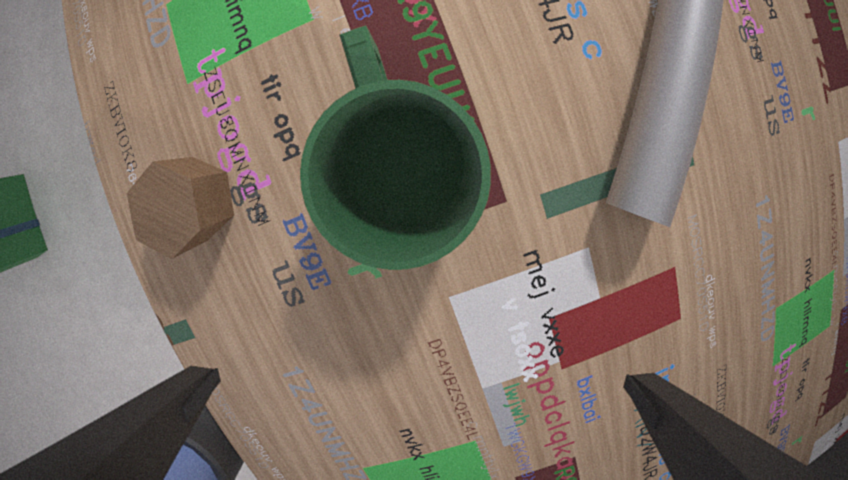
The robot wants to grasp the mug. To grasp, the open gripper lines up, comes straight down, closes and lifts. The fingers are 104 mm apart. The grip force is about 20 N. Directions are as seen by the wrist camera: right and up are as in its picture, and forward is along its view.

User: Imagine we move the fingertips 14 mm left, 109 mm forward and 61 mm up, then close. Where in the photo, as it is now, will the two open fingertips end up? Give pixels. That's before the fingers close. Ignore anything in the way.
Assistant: [292, 188] and [498, 190]

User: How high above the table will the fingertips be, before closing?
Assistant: 34 mm

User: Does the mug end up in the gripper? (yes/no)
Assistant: yes
